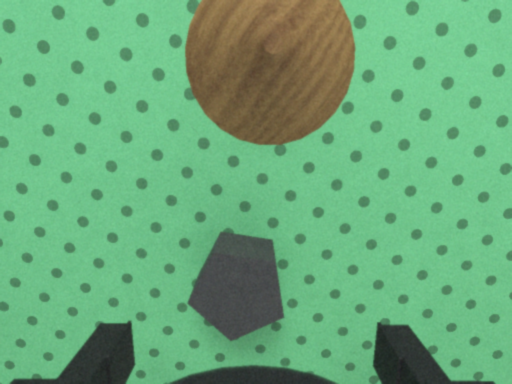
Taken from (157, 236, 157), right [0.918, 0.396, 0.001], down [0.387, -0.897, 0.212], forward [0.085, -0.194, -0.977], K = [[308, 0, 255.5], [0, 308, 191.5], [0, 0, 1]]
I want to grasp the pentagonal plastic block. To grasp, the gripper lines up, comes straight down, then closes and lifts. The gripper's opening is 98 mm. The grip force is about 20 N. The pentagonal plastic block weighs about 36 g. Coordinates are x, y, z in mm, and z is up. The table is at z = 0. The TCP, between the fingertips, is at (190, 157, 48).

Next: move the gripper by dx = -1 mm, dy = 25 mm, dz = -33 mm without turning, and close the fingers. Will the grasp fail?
No.

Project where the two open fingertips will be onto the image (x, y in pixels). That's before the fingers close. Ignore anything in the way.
(174, 255) and (371, 256)

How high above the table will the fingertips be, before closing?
15 mm

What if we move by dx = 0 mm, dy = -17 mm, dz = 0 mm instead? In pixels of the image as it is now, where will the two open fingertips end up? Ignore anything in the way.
(121, 374) and (355, 375)

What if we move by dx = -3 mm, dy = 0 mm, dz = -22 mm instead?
(145, 308) and (351, 309)
